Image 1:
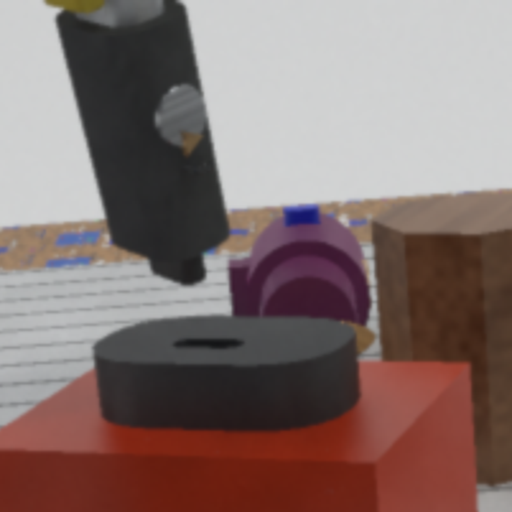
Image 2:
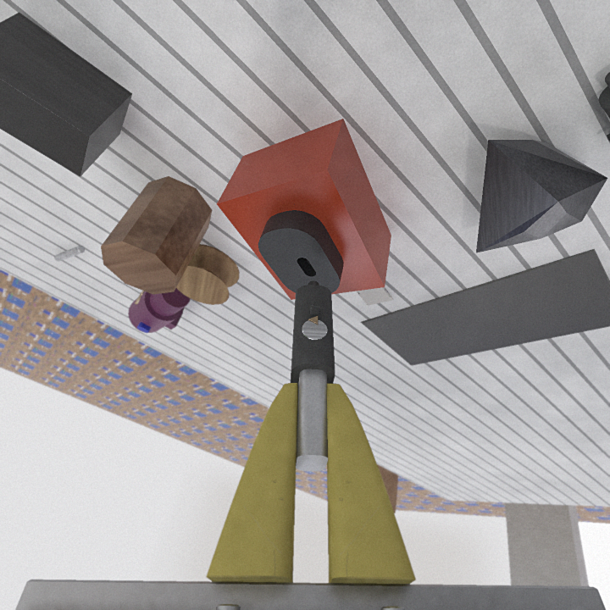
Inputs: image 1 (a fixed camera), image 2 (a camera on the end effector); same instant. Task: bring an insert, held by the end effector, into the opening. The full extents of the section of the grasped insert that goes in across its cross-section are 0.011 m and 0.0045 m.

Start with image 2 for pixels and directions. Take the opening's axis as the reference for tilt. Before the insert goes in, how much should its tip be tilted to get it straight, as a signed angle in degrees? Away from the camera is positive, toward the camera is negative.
-7°
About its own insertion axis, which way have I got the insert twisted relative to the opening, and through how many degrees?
Clockwise, through 30 degrees.
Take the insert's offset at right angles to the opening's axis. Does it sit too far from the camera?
No.
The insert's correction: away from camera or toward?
Away from the camera.
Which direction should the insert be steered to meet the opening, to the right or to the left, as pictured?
It should be steered to the left.
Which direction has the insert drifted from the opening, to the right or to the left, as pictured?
It has drifted to the right.
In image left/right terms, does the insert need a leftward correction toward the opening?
Yes
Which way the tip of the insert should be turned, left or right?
It should be turned to the right.
